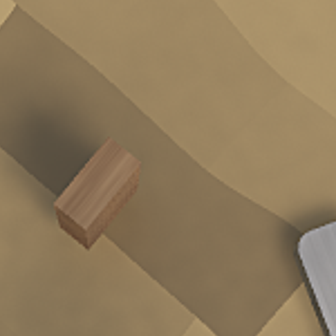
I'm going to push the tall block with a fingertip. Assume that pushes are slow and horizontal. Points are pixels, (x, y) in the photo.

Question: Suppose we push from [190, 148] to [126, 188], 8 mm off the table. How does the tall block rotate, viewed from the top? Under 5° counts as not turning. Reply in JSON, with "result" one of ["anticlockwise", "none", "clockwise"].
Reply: {"result": "none"}
